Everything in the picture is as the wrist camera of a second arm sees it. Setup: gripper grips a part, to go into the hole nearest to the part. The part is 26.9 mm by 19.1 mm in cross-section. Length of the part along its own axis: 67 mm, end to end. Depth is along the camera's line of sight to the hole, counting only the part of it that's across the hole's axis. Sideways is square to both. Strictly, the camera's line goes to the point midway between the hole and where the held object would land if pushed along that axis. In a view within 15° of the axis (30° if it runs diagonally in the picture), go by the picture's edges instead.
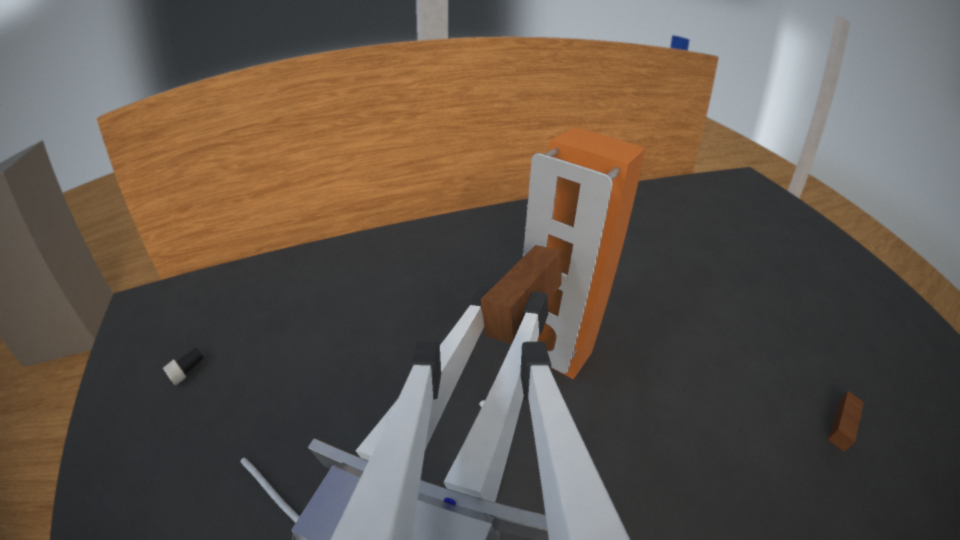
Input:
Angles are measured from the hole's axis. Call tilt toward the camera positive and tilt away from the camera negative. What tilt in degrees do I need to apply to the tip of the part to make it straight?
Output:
+4°

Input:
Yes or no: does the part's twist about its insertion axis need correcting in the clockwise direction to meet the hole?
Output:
Yes

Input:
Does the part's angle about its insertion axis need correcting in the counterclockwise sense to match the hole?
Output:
No.

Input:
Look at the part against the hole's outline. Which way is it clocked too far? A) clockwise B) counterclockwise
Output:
B
